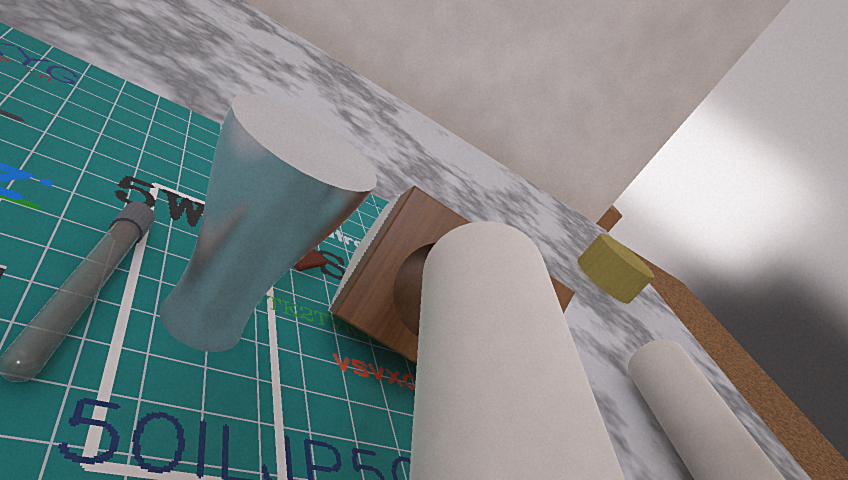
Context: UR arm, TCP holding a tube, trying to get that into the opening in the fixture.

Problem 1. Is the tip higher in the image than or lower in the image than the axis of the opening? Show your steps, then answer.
Tip at (483, 277), opening at (442, 292)
Gap along the axis ≈ 38.4 mm
Pushed straight in, it lands at (447, 277)
Its miss has a component of 15.1 px toward the top of the picture
Scale that way ≈ 2.79 px/mm
Offset = 15.1 / 2.79 = 5.4 mm
Answer: Higher
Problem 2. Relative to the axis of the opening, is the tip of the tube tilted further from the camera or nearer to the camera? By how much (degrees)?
Further, 14 degrees
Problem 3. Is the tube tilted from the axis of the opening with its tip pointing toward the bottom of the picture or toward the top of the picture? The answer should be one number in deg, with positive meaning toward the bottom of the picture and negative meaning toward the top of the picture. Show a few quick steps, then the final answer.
Tip at (483, 277)
50 mm back along its center line: (499, 389)
If it were straight, that would be at (564, 278)
The difference has a component of 116.4 px toward the bottom of the picture
At about 4.82 px/mm, that's 116.4 / 4.82 = 24.1 mm
Its back end leans asin(24.1 / 50) = 29° that way, so its tip points toward the top of the picture
Answer: -29
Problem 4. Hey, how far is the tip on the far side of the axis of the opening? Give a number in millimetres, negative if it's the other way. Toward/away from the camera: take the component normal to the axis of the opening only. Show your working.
Tip at (483, 277), opening at (442, 292)
Gap along the axis ≈ 38.4 mm
Pushed straight in, it lands at (447, 277)
Its miss has a component of 4.5 px further from the camera
Scale that way ≈ 2.68 px/mm
Offset = 4.5 / 2.68 = 1.7 mm
Answer: 1.7
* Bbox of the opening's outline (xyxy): [393, 242, 489, 342]
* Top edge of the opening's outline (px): (445, 242)
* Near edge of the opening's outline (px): (393, 289)
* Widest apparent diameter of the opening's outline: 101 px
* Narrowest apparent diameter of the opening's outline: 96 px
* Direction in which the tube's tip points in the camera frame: [0.03, -0.41, 0.91]
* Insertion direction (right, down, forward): [-0.23, 0.06, 0.97]
